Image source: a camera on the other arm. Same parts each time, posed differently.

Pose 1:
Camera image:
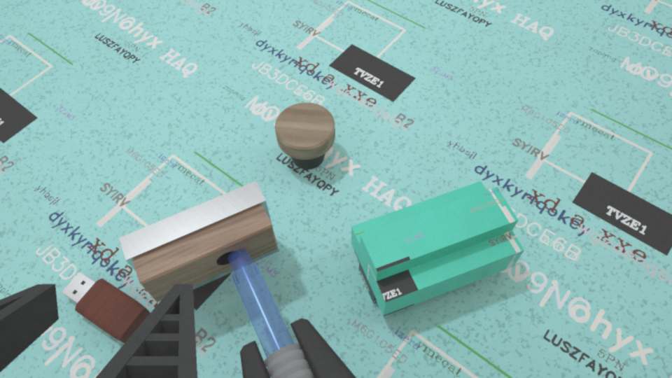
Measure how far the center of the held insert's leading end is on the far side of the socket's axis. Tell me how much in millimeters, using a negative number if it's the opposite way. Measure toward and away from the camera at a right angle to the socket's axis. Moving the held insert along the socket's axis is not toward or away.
-0.1

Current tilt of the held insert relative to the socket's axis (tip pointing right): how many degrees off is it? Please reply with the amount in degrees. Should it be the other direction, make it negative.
-0.5

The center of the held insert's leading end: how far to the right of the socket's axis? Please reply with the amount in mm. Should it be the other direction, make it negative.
4.1

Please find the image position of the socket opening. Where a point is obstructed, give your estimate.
(228, 258)

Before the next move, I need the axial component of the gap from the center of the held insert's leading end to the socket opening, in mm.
0.2

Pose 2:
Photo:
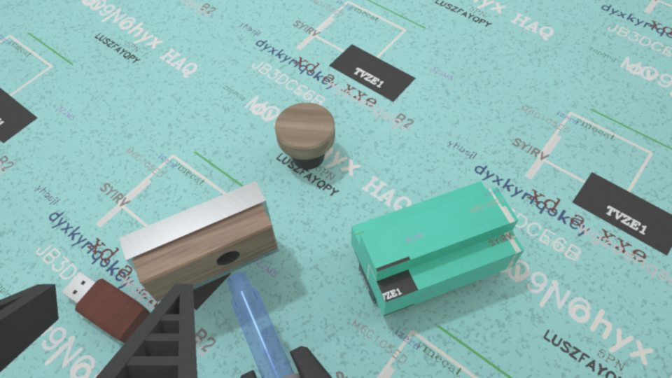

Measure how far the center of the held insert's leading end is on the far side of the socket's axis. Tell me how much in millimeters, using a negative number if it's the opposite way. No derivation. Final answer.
0.0

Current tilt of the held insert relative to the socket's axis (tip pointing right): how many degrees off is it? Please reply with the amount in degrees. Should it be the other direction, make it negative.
0.0

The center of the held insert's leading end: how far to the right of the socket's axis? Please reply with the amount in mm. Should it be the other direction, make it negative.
0.0

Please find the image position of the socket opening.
(228, 258)

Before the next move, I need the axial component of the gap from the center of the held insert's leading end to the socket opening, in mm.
9.7

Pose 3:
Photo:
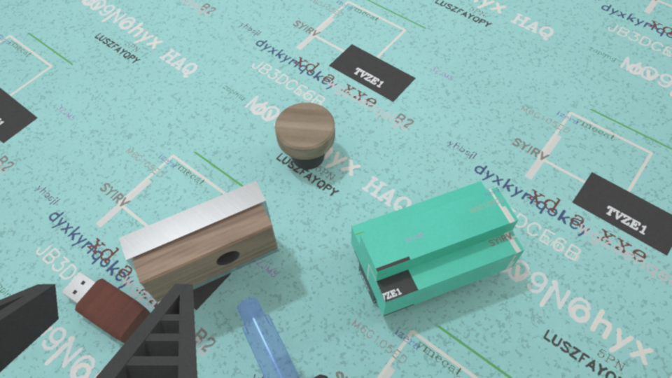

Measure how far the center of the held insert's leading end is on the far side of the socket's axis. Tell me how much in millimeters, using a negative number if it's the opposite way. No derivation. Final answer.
-2.9

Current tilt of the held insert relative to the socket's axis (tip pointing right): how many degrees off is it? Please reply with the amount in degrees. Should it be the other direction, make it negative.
-2.2

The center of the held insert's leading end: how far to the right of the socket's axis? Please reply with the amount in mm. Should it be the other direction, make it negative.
-0.1

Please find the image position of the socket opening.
(228, 258)

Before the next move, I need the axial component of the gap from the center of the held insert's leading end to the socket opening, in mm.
22.8

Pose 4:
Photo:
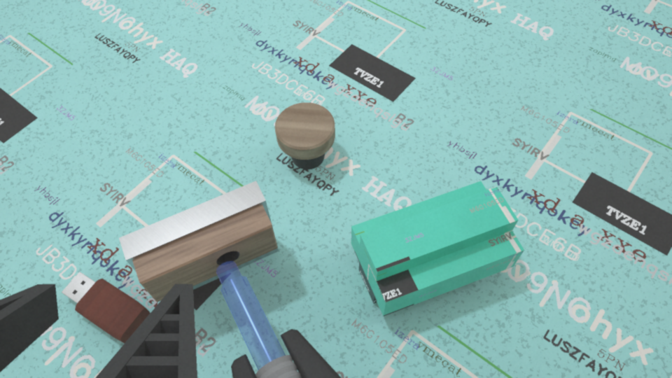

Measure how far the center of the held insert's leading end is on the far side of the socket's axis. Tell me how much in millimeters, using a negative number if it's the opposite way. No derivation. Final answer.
1.8

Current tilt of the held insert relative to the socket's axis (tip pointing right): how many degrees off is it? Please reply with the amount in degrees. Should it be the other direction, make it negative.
-2.8

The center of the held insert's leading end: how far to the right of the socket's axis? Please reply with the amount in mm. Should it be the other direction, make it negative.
-2.3

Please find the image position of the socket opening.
(228, 258)

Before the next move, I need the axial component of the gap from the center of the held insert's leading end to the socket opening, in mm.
2.3

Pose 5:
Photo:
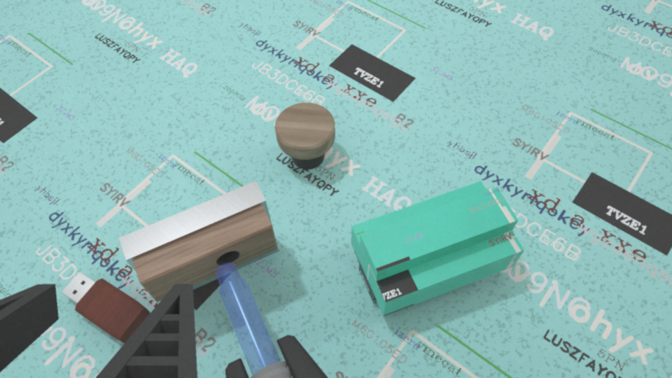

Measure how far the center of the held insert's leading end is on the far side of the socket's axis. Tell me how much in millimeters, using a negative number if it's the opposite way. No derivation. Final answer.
0.1

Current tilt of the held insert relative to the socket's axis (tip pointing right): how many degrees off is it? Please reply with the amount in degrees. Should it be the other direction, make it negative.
0.0

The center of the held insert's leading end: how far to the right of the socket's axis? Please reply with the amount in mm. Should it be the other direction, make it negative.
-2.7

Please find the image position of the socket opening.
(228, 258)

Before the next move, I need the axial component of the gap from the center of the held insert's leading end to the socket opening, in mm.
3.7

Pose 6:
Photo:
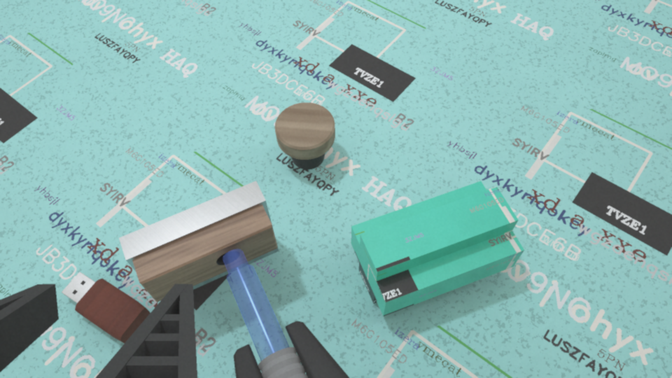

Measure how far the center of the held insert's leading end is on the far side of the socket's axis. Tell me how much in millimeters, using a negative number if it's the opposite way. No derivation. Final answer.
-4.5

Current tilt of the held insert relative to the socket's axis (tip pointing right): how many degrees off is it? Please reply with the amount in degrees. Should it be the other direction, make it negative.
0.0

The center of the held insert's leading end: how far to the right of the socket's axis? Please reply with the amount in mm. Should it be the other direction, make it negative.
2.2

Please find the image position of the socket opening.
(228, 258)

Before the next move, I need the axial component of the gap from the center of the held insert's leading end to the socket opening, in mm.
1.8

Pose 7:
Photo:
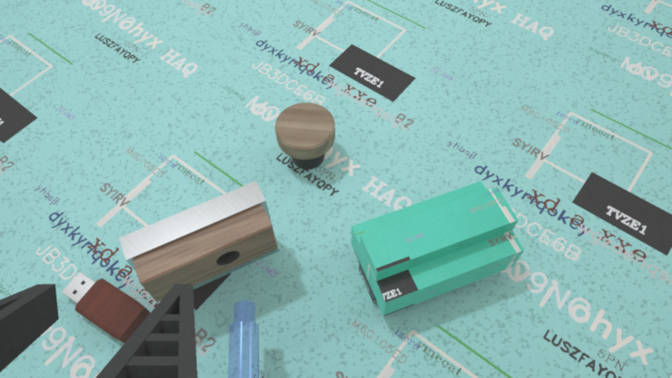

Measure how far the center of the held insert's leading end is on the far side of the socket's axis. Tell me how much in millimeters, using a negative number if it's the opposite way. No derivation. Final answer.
2.8

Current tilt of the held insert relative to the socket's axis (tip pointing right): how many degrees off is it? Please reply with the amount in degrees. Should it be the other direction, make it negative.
22.3

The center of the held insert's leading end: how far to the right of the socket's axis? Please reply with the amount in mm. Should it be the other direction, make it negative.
-1.1

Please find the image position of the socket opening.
(228, 258)

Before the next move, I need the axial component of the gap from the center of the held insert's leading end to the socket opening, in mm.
20.4

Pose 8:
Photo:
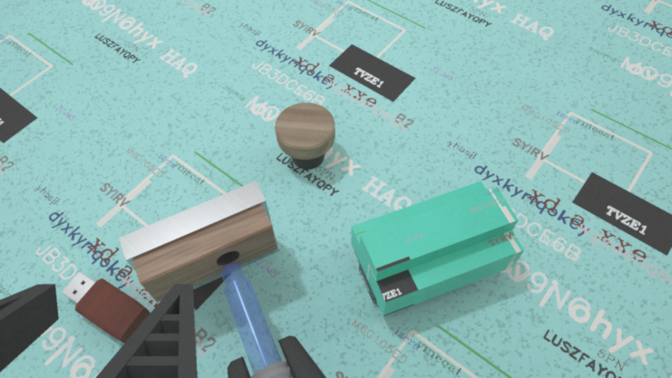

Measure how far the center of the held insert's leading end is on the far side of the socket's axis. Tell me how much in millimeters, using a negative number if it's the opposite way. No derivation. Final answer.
4.1

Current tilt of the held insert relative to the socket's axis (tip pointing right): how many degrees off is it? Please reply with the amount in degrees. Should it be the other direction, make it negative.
1.9

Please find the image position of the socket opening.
(228, 258)

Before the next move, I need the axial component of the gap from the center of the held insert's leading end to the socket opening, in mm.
2.4
